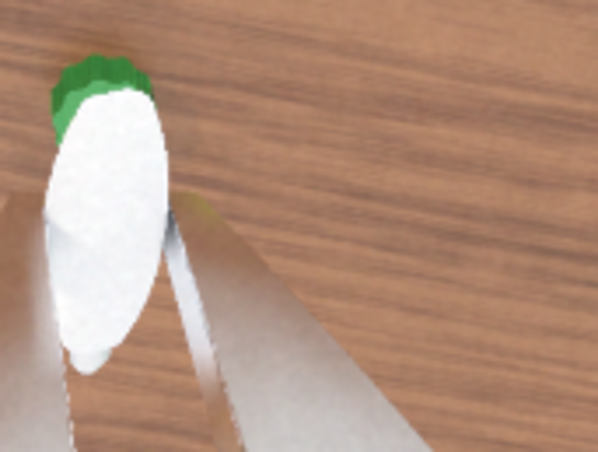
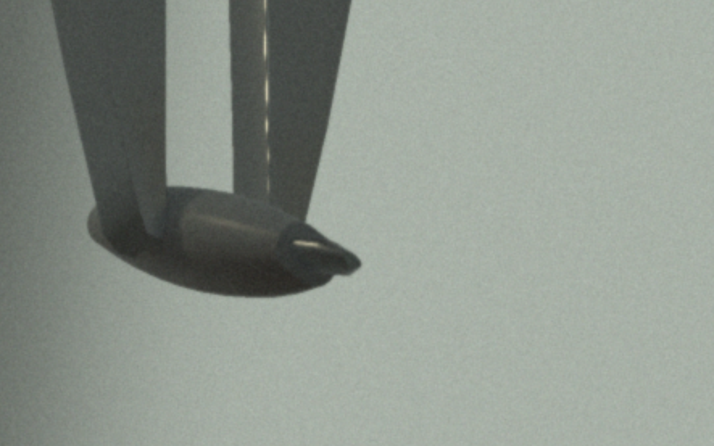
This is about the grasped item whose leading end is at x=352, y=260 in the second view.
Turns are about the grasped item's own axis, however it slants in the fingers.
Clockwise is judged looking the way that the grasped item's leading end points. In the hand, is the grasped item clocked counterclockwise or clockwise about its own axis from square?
Counterclockwise

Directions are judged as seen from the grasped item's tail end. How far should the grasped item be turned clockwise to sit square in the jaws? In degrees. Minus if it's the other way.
17.2

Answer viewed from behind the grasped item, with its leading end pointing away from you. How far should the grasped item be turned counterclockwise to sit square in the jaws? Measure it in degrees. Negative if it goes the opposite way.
-17.2

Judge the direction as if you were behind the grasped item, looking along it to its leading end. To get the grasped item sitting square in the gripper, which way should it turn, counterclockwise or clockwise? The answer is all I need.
Clockwise
